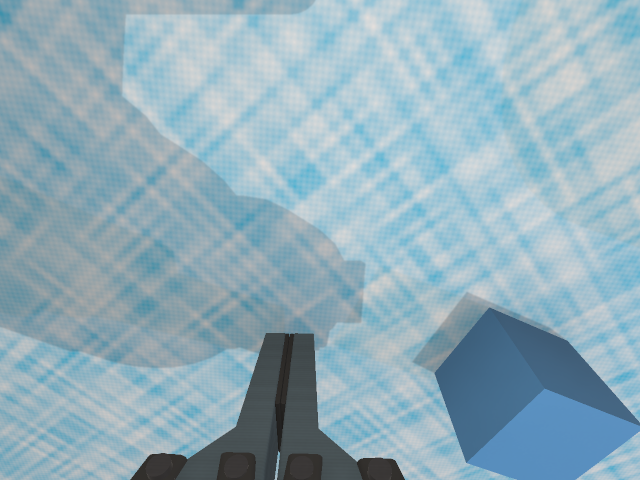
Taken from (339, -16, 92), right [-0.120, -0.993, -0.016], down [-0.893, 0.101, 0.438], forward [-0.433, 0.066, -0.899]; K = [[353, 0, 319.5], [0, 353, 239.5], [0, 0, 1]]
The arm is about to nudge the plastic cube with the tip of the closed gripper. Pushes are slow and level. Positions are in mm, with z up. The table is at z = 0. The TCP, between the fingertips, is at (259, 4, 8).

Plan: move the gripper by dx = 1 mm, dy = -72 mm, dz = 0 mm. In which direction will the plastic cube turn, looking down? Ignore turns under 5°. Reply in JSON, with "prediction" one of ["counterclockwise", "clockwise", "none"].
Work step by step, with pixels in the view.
The push goes from (290, 356) to (525, 335).
In the view, it goes mostly right.
The center of mass is at (521, 395). Projected to the push's height, it's at (510, 376).
The push's line passes above the center of mass.
Pushing right, above the center of mass, turns it clockwise.
Answer: {"prediction": "clockwise"}

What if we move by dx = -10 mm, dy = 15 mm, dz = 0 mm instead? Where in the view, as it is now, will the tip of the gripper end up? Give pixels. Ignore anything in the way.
(250, 382)

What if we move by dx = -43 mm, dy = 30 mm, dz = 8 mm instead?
(222, 471)
